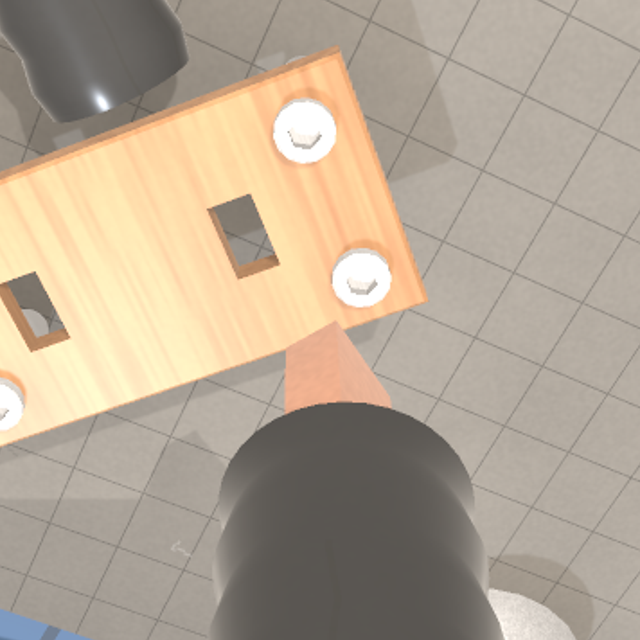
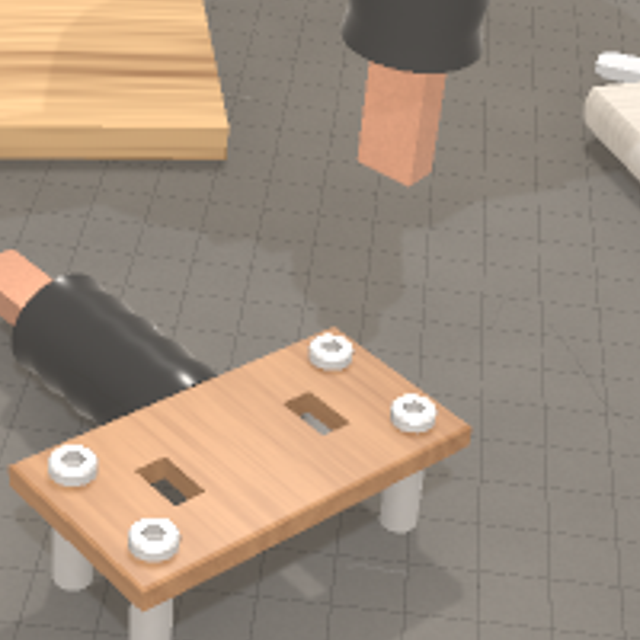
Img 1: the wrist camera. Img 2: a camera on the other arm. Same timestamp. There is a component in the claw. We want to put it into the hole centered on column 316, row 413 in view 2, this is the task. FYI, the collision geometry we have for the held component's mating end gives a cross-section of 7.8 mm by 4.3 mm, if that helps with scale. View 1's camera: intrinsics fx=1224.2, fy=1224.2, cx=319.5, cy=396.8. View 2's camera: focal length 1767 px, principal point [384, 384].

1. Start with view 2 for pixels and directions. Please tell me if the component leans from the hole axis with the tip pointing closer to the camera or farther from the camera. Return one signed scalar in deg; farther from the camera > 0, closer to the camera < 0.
2
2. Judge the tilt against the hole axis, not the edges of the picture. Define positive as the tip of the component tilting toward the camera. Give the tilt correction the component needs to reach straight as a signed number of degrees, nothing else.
2
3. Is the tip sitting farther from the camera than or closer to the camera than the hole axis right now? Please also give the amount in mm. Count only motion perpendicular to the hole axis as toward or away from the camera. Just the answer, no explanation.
farther, 6.1 mm
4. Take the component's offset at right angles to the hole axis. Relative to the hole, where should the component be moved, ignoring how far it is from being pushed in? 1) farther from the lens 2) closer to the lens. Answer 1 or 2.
2
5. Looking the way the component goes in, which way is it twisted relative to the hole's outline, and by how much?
Counterclockwise, 12°
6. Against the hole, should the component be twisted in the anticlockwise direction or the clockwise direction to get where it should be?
clockwise
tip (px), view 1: [338, 370]
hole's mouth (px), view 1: [244, 237]
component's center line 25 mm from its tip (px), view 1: [351, 593]
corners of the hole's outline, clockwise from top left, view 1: [206, 209], [250, 193], [280, 264], [237, 279]
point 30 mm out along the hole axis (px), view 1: [231, 383]
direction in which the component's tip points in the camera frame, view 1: [-0.02, -0.53, 0.85]
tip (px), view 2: [393, 168]
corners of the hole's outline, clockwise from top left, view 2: [282, 403], [309, 391], [350, 423], [323, 436]
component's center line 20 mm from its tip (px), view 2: [414, 17]
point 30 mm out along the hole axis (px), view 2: [336, 212]
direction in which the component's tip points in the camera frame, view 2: [-0.11, 0.77, 0.62]
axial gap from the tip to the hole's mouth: 33.4 mm
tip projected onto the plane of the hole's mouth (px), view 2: [366, 390]
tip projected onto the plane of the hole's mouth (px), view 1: [326, 208]
